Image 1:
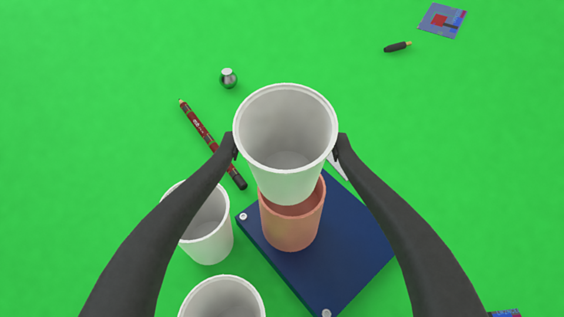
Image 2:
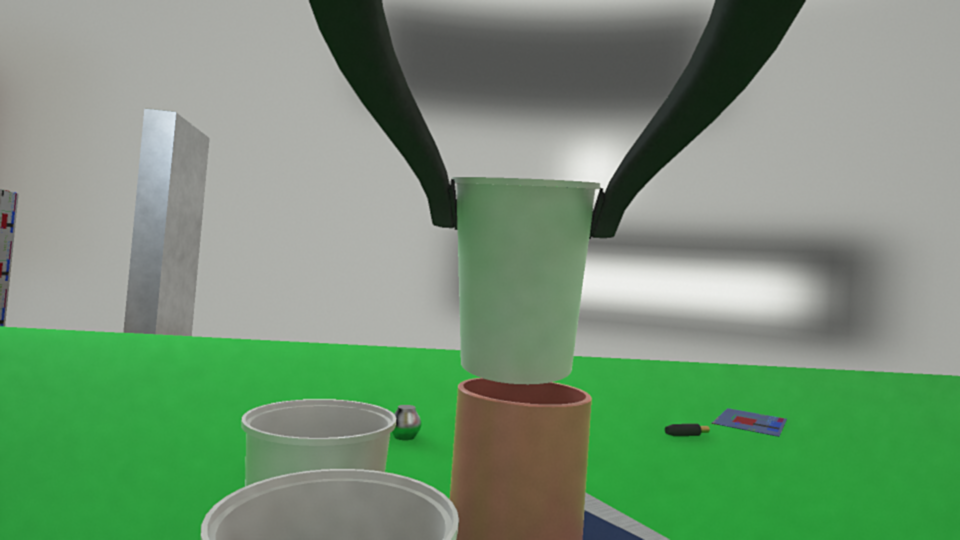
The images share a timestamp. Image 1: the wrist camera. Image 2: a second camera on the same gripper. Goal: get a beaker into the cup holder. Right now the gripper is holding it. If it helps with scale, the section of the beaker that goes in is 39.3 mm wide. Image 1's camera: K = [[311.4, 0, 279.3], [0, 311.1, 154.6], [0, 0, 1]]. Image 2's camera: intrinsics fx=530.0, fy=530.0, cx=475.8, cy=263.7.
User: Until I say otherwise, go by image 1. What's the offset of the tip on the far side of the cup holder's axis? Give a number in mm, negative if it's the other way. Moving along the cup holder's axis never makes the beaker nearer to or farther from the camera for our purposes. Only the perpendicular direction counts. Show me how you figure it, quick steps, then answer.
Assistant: Image 1: tip at (286, 176), cup holder at (291, 187)
Image 2: tip at (515, 364), cup holder at (524, 389)
Let g be the gap along the axis, d the offset away from image 1's camera, and s the offset to the right in image 1
s ≈ -3.5 mm
In image 1 it looks 6.7 mm out along the axis: 0.5 g + 0.86 d + 0.01 s = 6.7
In image 2 it looks 8.6 mm out along the axis: 0.98 g + 0.19 d = 8.6
Solving: g = 8.2 mm, d = 3.1 mm
=> 3.1
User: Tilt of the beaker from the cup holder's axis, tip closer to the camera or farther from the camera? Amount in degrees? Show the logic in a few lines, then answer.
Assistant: Tip at (286, 176)
50 mm back along its center line: (285, 139)
If it were straight, that would be at (287, 126)
The difference has a component of 12.7 px closer to the camera
At about 1.47 px/mm, that's 12.7 / 1.47 = 8.6 mm
Its back end leans asin(8.6 / 50) = 10° that way, so its tip points farther from the camera
=> 10° farther
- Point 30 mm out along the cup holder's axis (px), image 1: (292, 161)
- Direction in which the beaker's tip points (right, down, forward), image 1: [0.03, 0.44, 0.90]
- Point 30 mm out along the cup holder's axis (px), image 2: (530, 303)
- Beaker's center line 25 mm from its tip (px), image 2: (519, 295)
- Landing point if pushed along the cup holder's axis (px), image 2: (514, 387)
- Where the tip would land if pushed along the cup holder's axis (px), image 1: (286, 183)
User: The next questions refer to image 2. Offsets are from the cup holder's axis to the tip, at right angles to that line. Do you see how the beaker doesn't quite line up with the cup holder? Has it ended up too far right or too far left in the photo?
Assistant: It's ended up too far left.
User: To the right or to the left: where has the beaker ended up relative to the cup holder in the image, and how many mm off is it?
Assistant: To the left, 3.5 mm
